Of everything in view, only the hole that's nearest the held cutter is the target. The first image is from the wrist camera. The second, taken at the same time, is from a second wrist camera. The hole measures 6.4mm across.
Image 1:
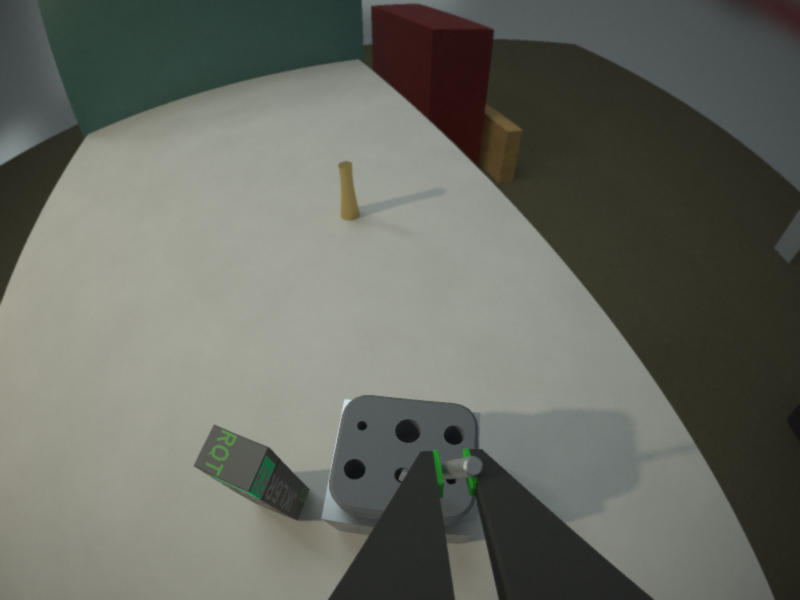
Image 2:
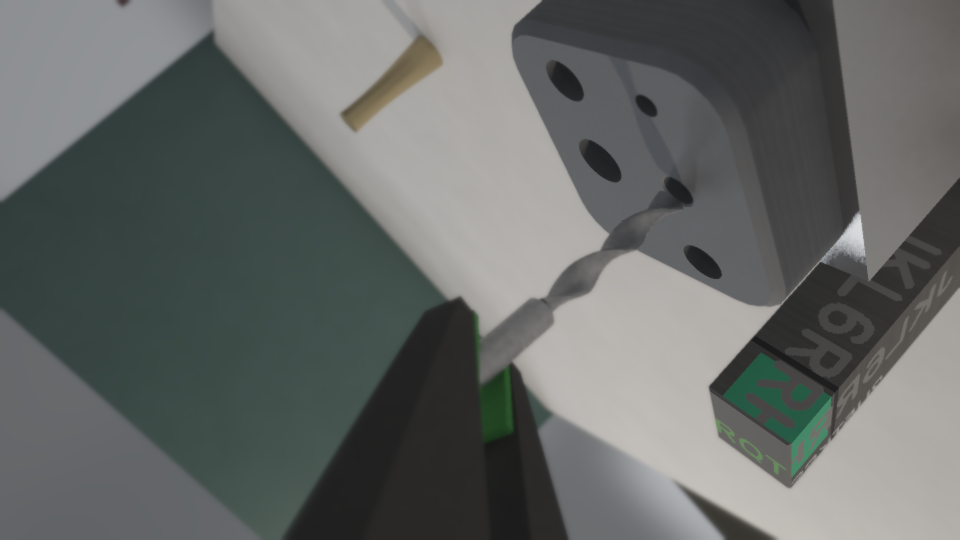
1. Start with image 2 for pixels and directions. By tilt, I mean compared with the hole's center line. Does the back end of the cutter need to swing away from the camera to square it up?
Yes
